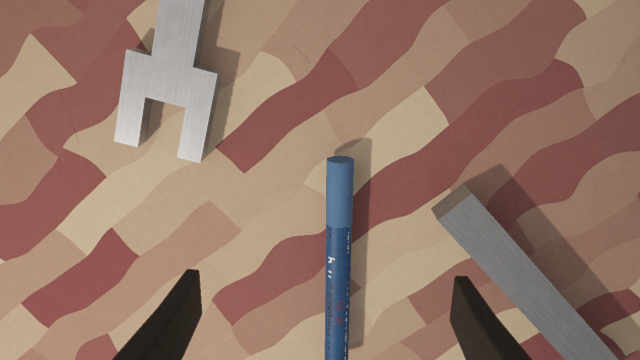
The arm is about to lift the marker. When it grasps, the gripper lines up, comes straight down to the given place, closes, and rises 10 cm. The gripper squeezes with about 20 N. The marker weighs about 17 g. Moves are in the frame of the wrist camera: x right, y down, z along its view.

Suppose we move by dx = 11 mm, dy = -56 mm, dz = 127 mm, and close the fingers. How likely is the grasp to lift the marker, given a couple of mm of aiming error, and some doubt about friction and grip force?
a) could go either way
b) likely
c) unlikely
a

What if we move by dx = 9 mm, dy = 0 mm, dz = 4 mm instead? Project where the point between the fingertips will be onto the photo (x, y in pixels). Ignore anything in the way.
[354, 293]

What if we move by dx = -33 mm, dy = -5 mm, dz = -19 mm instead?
[209, 295]

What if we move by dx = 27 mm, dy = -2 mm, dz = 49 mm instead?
[387, 262]

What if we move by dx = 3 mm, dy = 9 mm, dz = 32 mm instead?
[332, 300]
